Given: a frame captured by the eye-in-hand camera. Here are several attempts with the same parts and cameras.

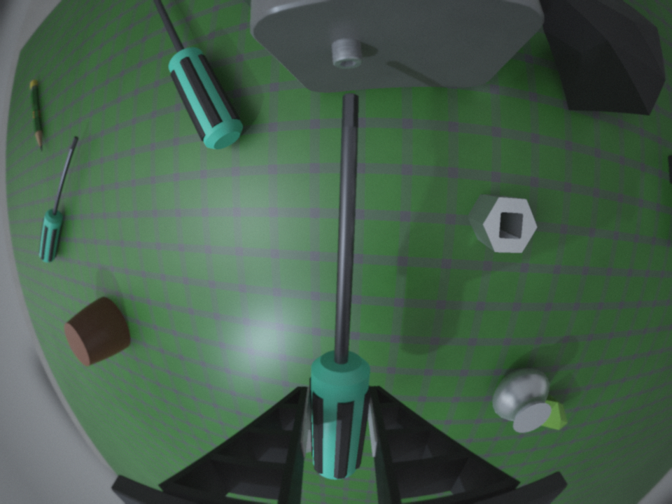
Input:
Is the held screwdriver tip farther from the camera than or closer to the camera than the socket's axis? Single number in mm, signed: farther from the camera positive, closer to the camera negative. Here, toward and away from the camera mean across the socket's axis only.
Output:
0.0
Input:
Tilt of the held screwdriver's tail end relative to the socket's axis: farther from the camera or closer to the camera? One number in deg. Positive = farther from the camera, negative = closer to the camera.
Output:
-2
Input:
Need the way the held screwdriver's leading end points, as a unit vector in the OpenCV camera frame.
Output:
[0.03, -0.98, -0.21]

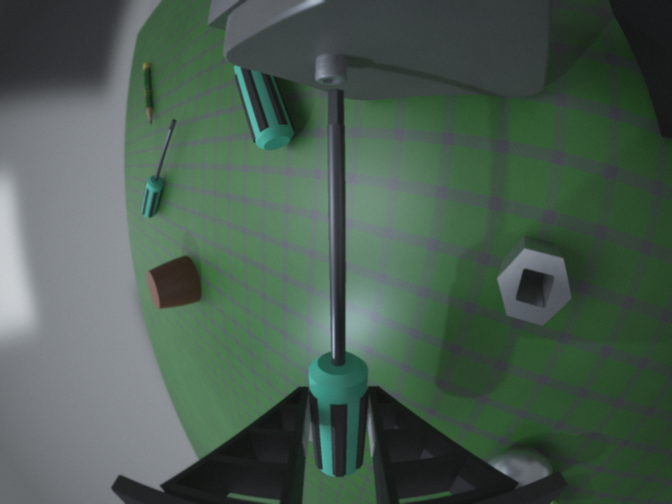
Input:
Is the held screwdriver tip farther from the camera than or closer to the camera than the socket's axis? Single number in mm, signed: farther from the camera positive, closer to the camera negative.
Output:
0.7
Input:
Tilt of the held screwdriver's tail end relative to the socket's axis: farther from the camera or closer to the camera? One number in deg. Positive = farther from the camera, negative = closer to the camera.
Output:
-2
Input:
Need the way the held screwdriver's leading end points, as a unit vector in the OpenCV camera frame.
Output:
[-0.01, -0.97, -0.25]

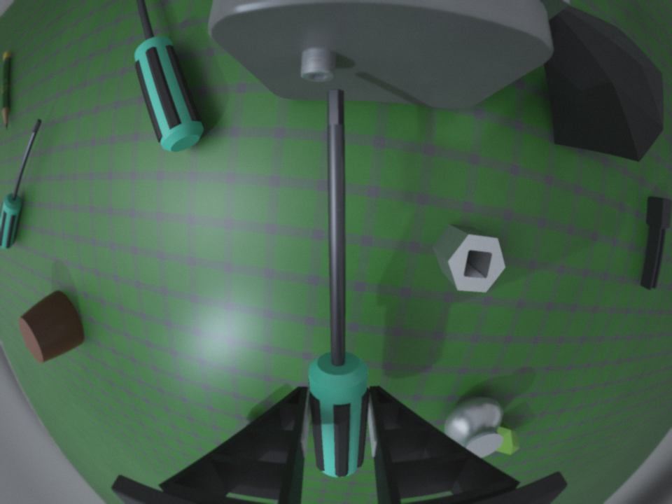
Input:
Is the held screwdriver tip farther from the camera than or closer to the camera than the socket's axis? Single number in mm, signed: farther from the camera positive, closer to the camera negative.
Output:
5.4
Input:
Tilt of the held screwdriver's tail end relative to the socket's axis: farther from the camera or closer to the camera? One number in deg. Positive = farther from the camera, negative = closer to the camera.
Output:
0
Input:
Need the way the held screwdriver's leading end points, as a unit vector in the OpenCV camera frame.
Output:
[-0.01, -0.97, -0.25]

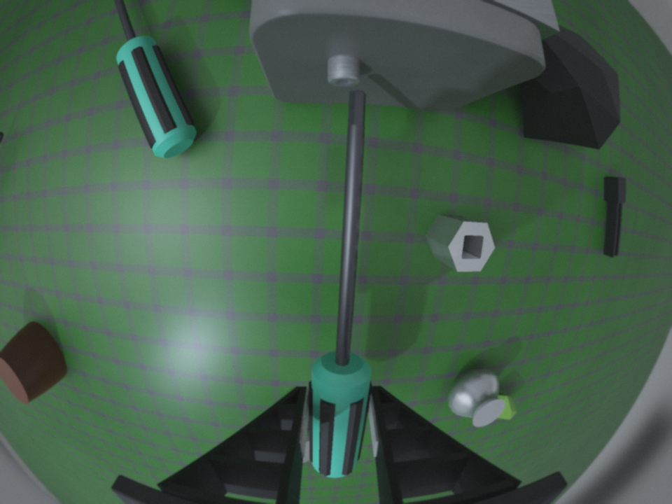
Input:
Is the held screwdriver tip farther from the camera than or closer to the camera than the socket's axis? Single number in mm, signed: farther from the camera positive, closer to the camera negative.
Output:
1.9
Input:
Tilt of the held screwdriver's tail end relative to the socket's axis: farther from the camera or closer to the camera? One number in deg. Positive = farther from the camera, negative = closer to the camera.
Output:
-1
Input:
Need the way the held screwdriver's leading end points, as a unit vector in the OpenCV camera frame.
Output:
[0.05, -0.97, -0.24]

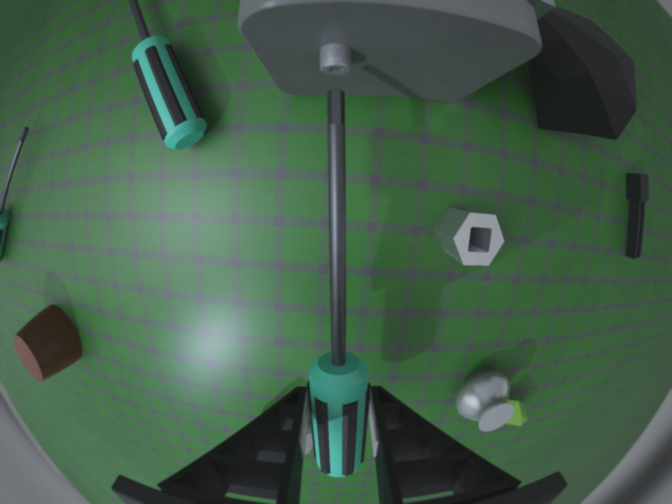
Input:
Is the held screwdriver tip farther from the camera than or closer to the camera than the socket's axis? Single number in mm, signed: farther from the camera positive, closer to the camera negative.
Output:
0.0
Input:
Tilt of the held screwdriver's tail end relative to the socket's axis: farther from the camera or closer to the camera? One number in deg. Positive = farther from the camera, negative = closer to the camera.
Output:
0
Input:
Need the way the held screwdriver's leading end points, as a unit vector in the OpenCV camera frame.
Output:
[-0.01, -0.97, -0.25]

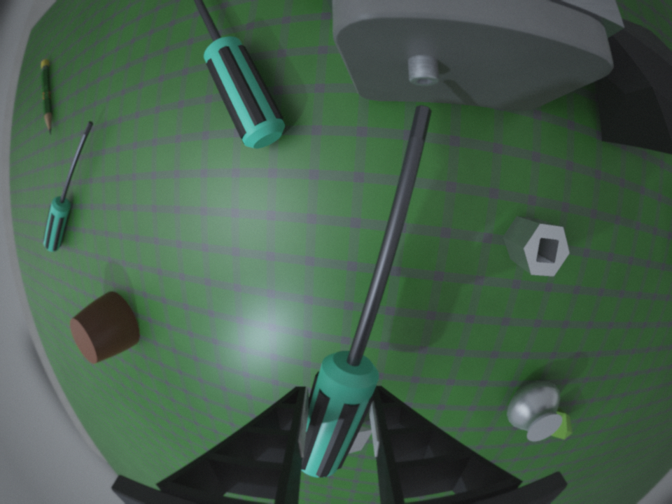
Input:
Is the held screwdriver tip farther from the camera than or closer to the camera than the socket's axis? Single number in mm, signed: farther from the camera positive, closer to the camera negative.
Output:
2.3
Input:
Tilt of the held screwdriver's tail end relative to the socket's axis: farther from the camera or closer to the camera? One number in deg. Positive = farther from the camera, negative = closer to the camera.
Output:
-6
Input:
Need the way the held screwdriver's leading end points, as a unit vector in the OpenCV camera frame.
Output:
[0.24, -0.95, -0.21]

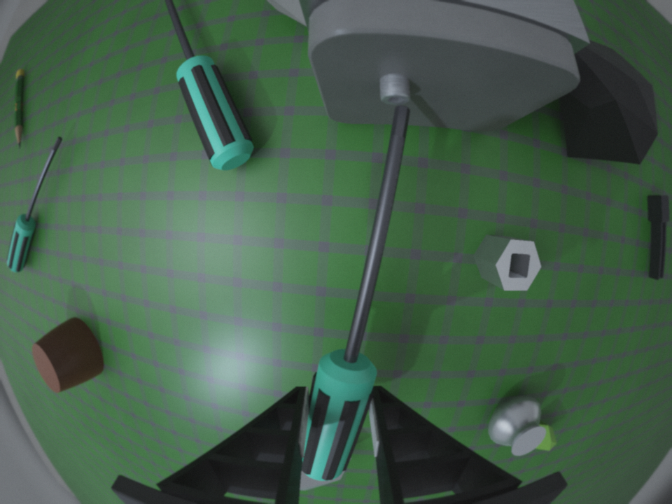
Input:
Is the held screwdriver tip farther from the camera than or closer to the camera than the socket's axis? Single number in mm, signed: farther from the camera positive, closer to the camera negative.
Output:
4.9
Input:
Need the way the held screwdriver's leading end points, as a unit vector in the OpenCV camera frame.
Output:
[0.19, -0.97, -0.16]

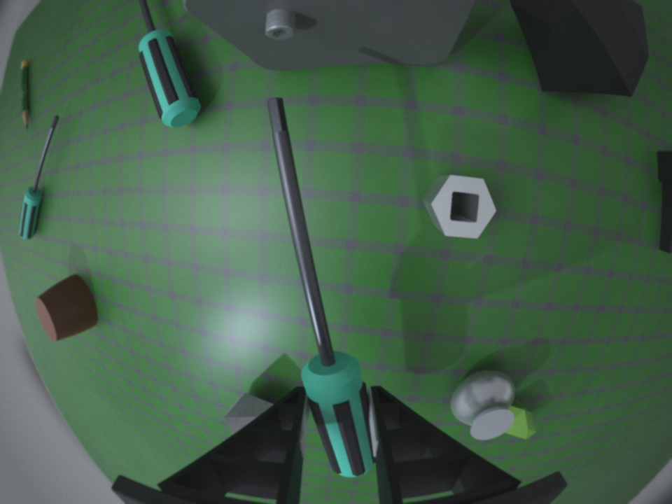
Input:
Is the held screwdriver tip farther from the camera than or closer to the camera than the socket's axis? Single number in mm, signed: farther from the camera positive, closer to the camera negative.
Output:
1.6
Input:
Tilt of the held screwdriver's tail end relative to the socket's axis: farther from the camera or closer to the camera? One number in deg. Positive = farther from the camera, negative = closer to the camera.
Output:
-3
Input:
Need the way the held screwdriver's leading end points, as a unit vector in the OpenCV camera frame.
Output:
[-0.18, -0.96, -0.23]
